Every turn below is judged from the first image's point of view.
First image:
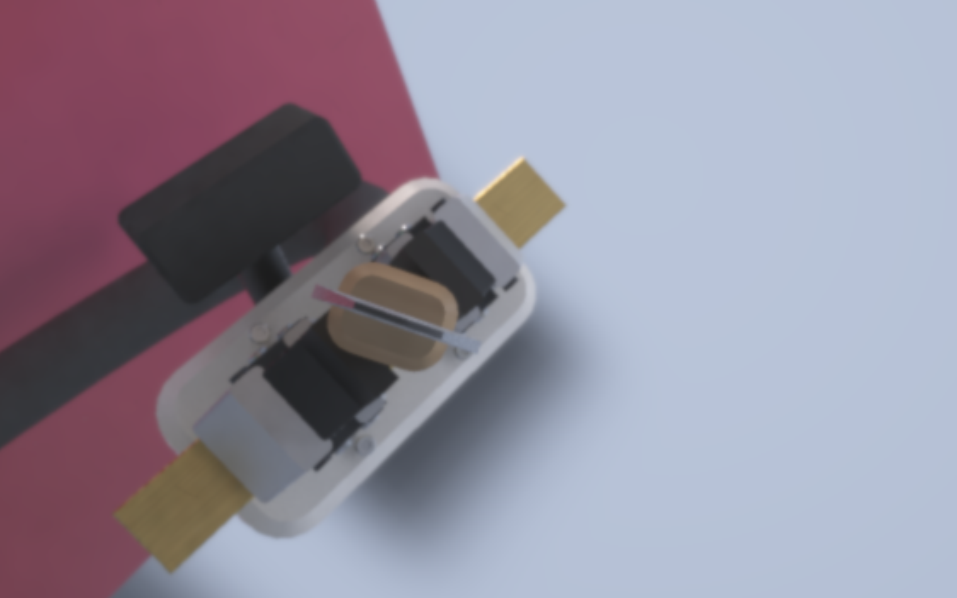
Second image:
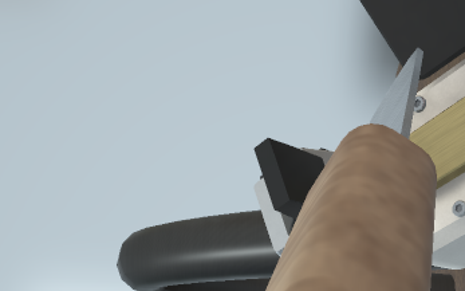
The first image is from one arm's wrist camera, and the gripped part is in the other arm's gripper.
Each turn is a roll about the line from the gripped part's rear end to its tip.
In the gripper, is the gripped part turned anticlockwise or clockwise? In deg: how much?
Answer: 27° anticlockwise
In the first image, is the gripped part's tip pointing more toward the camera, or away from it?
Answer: Toward
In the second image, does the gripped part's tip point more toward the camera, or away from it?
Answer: Away
